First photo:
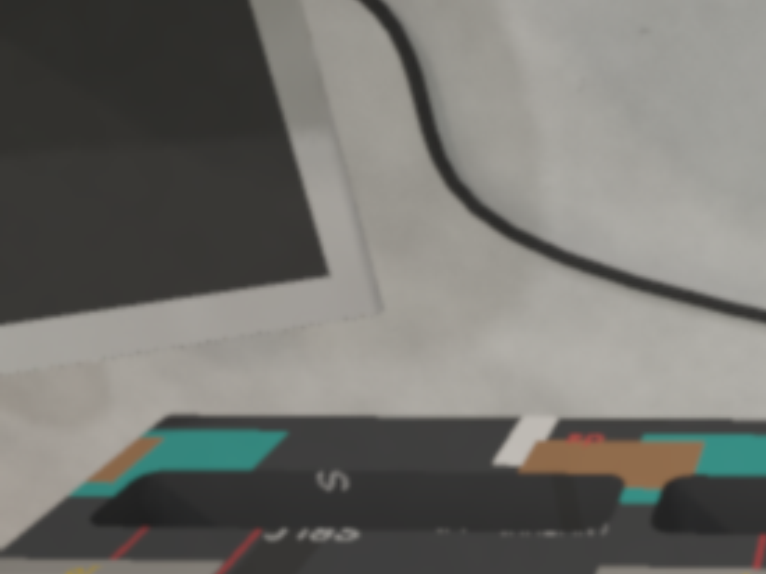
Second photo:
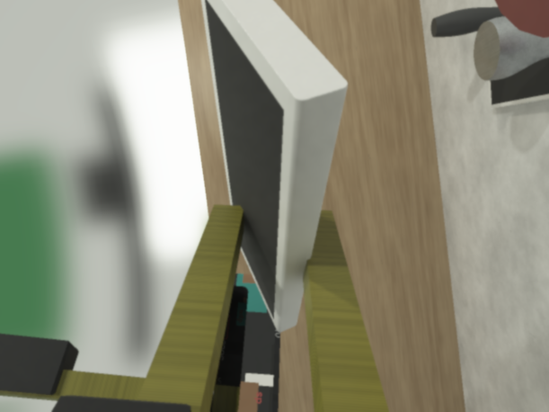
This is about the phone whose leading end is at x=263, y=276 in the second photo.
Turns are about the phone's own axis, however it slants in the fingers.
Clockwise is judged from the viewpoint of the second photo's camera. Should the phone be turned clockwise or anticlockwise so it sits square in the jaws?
Clockwise
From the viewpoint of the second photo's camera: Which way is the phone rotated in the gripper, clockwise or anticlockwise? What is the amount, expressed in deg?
Anticlockwise, 27 degrees
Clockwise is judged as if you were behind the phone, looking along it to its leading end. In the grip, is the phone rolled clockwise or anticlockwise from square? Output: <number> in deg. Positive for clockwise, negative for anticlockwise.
-27
